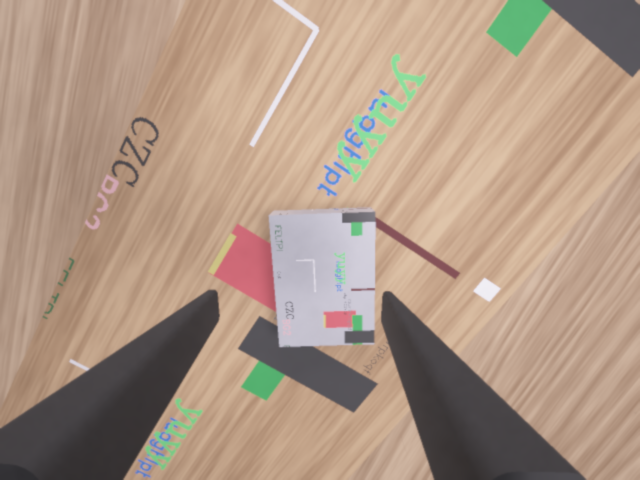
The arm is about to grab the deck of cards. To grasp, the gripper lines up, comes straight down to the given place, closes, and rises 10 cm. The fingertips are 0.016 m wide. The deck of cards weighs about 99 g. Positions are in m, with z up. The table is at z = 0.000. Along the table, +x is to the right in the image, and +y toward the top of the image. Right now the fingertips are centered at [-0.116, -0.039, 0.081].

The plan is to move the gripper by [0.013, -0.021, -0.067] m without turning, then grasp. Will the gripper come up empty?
No.

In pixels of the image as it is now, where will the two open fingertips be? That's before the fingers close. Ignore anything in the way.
[272, 288] and [380, 289]

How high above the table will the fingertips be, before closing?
0.014 m
